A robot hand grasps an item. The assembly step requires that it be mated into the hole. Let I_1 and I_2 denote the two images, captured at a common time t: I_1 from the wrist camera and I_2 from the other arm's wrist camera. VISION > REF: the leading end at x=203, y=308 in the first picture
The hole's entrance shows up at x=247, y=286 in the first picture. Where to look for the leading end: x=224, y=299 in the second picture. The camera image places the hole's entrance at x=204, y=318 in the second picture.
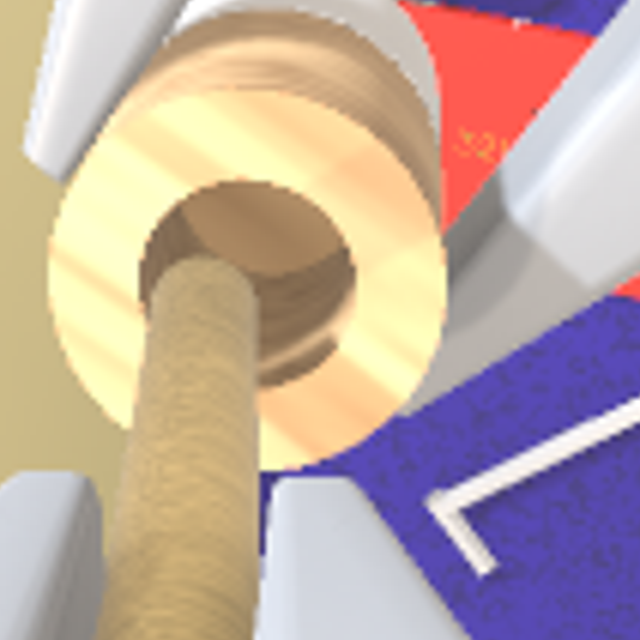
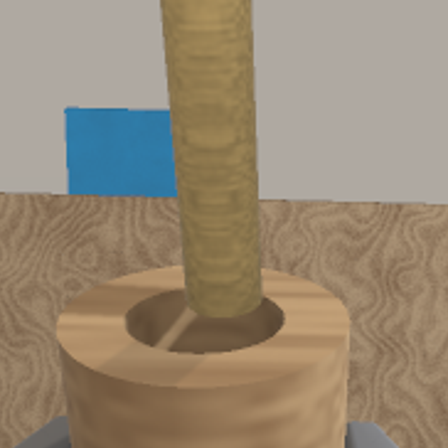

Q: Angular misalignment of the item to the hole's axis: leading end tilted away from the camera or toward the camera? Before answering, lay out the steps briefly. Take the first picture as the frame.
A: If it were straight, the item would be seen about 18° from end-on
It's seen about 14° from end-on
Its rear end leans 18 - 14 = 4° toward the camera, so its leading end points away from the camera
=> away
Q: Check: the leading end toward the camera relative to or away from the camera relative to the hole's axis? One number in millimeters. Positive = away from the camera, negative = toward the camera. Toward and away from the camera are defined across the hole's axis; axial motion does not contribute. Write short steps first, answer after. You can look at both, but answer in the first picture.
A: The first picture: leading end at x=203, y=308, hole at x=247, y=286
The second picture: leading end at x=224, y=299, hole at x=204, y=318
Let g be the gap along the axis, d the offset away from the first picture's camera, and s the offset to the right in the first picture
s ≈ -2.6 mm
In the first picture it looks 2.3 mm out along the axis: 0.3 g + 0.95 d + 0.03 s = 2.3
In the second picture it looks 1.8 mm out along the axis: 0.91 g + 0.4 d - 0.1 s = 1.8
Solving: g = 0.7 mm, d = 2.3 mm
=> 2.3
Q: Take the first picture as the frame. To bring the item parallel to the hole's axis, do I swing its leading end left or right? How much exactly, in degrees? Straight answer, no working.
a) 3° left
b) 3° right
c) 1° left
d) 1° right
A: b
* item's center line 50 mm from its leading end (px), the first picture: x=186, y=540
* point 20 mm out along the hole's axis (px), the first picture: x=226, y=377
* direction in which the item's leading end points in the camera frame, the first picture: [-0.07, -0.33, 0.94]
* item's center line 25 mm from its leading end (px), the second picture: x=208, y=38
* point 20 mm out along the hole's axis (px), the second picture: x=196, y=108
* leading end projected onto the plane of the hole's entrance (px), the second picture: x=224, y=305
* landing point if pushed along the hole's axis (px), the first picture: x=204, y=305
